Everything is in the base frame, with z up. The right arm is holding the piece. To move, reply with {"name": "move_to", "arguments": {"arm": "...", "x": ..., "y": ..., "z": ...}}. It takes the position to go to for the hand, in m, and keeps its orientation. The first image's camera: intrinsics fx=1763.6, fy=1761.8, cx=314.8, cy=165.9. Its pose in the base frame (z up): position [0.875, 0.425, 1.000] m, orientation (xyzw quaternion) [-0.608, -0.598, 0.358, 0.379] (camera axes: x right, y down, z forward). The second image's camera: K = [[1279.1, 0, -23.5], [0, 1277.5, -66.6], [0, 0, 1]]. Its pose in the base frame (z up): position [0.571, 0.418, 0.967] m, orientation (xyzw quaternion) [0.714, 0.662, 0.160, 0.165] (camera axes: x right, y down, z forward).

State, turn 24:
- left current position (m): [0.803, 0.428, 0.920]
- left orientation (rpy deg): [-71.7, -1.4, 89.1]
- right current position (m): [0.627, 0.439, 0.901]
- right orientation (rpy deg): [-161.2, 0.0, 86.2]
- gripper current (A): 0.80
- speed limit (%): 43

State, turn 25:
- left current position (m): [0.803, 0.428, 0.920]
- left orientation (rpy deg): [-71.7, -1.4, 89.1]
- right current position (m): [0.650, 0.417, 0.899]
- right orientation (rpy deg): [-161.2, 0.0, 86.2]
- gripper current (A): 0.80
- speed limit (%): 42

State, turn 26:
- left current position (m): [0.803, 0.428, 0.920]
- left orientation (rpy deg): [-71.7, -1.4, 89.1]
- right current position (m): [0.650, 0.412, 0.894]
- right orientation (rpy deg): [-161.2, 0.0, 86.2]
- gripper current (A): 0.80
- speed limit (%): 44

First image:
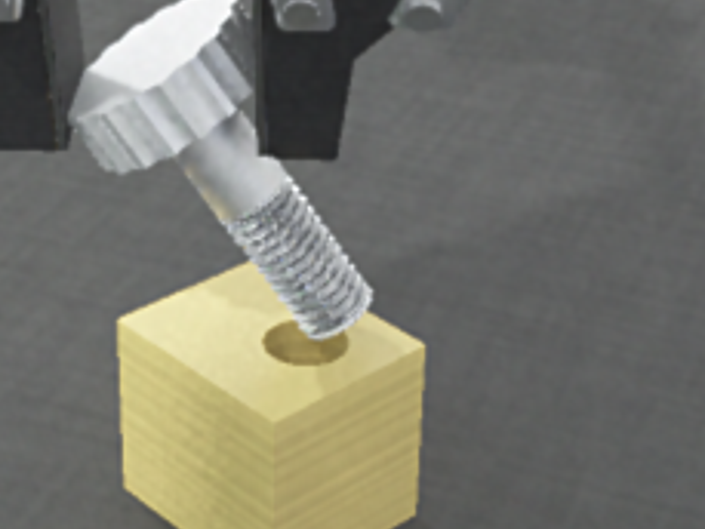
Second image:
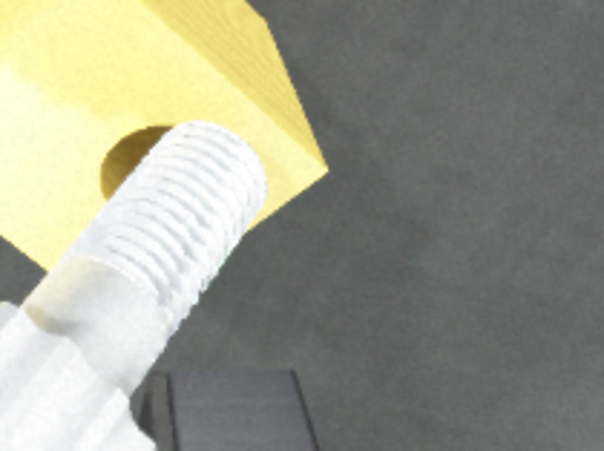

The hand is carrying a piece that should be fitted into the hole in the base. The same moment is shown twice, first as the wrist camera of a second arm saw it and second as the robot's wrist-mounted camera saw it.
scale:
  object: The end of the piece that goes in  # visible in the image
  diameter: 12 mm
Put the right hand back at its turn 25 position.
{"name": "move_to", "arguments": {"arm": "right", "x": 0.650, "y": 0.417, "z": 0.899}}

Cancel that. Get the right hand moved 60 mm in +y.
{"name": "move_to", "arguments": {"arm": "right", "x": 0.650, "y": 0.472, "z": 0.894}}
